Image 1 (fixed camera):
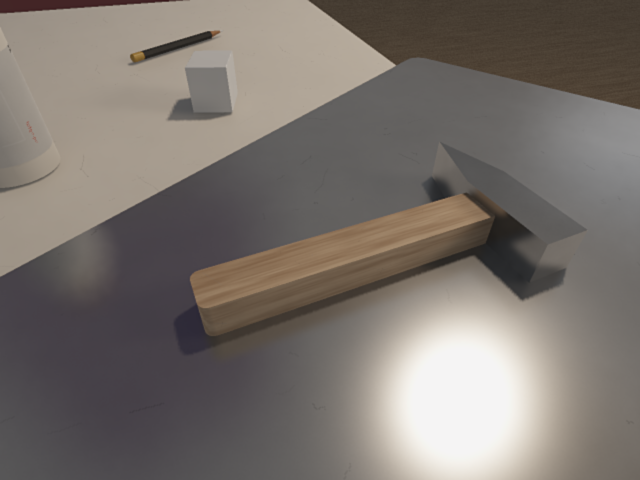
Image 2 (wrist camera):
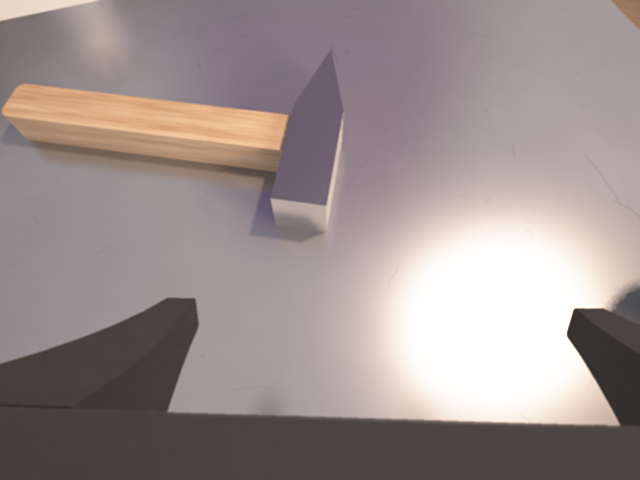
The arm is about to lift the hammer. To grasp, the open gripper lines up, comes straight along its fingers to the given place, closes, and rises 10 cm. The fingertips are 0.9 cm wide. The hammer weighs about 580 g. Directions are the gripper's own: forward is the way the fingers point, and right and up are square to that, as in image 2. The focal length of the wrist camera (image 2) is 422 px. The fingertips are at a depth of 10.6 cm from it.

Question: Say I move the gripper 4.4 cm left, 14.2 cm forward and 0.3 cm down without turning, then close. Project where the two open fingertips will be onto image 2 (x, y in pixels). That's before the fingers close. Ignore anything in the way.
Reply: (193, 173) and (358, 176)

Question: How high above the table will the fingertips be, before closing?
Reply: 1.0 cm

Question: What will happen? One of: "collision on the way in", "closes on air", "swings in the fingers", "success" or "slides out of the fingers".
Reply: success

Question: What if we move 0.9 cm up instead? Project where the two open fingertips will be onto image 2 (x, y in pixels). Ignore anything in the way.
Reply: (193, 279) and (579, 288)

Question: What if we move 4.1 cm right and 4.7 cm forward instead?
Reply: (352, 239) and (619, 245)

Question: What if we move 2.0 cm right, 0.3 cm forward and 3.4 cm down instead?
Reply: (280, 405) and (604, 414)

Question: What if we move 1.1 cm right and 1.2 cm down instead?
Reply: (245, 350) and (602, 359)

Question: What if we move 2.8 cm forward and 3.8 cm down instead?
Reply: (232, 359) and (500, 366)

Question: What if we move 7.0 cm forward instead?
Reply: (248, 214) and (479, 219)

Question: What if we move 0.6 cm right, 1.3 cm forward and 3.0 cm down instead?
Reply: (240, 369) and (543, 377)

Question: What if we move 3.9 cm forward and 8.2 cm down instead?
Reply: (245, 425) and (470, 432)
